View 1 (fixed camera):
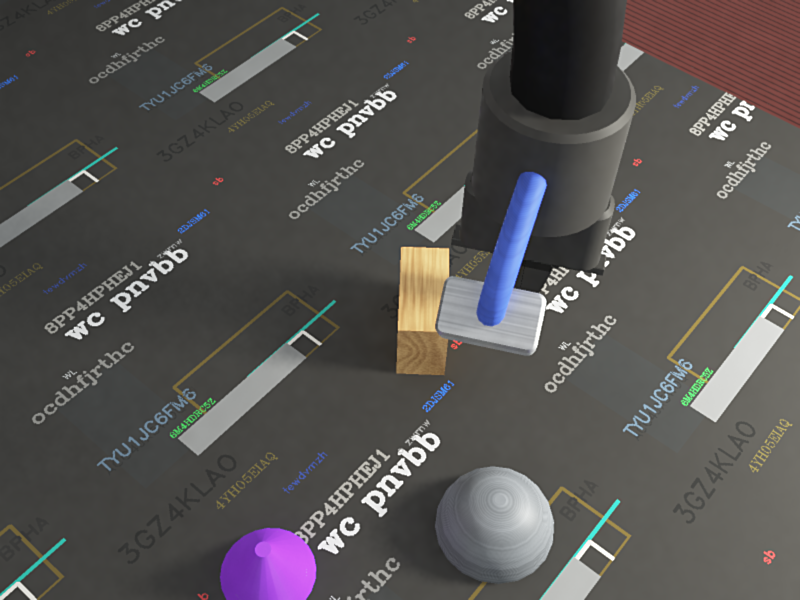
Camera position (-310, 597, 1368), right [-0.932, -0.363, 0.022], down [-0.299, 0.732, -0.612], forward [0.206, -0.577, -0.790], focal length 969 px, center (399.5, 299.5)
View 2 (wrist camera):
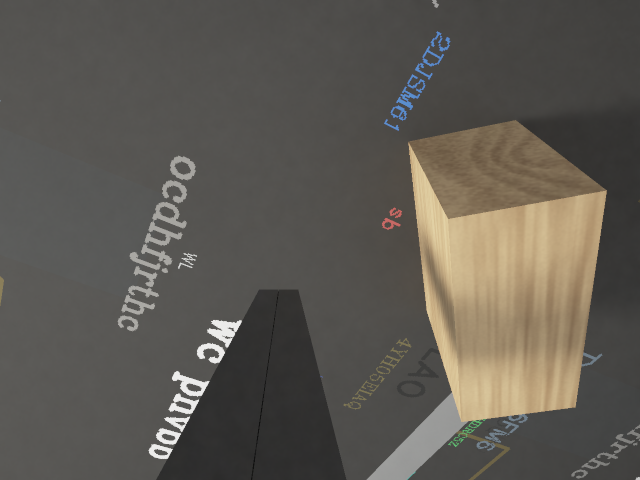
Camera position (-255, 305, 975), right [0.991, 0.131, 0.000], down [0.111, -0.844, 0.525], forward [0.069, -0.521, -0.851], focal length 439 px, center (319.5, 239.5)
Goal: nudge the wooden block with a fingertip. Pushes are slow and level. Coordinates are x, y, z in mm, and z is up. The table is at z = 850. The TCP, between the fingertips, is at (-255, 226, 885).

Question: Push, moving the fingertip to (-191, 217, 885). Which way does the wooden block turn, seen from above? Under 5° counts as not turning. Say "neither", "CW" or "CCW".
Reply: CCW

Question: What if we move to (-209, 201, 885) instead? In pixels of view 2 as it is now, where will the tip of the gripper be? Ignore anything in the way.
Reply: (424, 388)

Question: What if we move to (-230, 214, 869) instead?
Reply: (360, 313)

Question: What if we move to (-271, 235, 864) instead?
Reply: (234, 234)

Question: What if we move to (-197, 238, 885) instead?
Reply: (504, 298)

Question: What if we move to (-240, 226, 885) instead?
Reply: (335, 315)

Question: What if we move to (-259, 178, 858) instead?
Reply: (263, 361)

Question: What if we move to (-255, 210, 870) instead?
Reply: (279, 319)
